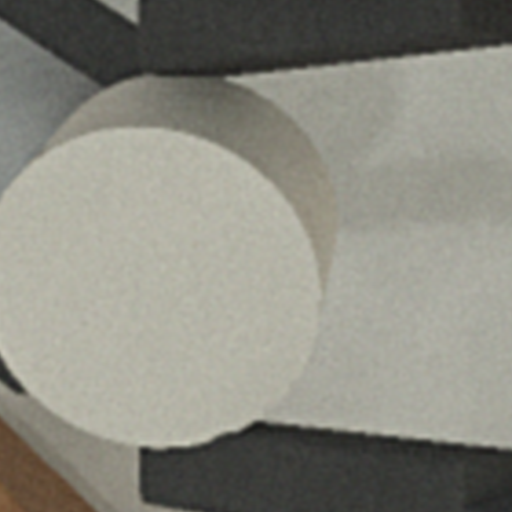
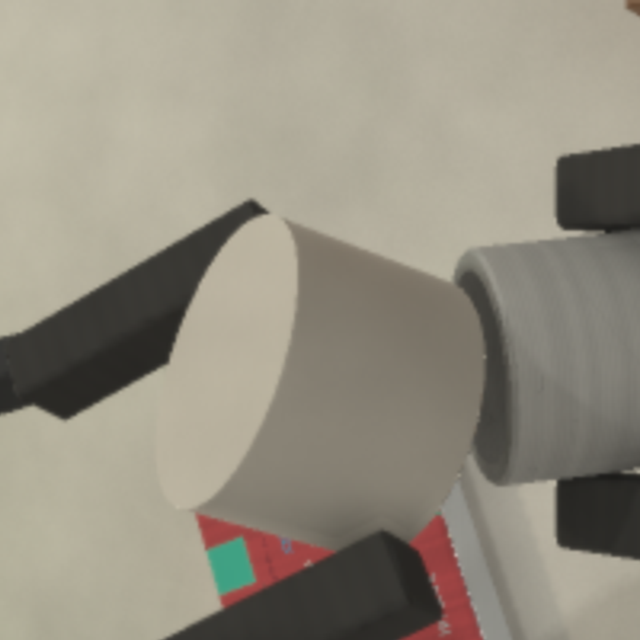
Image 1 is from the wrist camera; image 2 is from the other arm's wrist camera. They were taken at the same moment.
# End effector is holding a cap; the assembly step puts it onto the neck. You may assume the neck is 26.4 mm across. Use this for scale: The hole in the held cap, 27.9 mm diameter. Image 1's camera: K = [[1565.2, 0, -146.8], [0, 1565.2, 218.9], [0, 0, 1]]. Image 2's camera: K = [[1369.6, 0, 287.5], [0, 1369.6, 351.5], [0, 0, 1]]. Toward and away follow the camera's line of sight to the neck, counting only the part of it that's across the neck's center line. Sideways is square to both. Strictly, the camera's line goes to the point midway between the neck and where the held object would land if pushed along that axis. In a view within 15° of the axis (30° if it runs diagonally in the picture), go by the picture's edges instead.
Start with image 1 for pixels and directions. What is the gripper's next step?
Tilt the cap's tail end 21.1 deg up in the image and 21.3 deg away from the camera, pivoting on its leading end. Shift the cap 0.5 cm down in the image and 0.3 cm away from the camera. Then guide it straight on.
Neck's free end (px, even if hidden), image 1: (152, 252)
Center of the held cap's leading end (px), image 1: (181, 218)
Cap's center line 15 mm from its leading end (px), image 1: (155, 267)
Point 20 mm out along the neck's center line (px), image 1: (218, 287)
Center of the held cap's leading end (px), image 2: (400, 418)
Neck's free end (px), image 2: (478, 367)
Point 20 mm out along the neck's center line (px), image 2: (298, 389)
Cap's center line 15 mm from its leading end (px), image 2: (277, 378)
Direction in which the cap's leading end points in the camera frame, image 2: [0.87, 0.29, 0.40]
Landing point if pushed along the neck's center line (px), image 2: (490, 407)
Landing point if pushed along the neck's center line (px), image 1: (150, 204)
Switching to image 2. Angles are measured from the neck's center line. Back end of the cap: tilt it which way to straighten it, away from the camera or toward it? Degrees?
Away from the camera, 20.2°
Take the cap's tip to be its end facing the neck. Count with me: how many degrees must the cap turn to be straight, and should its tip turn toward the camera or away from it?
20.2 degrees, toward the camera.
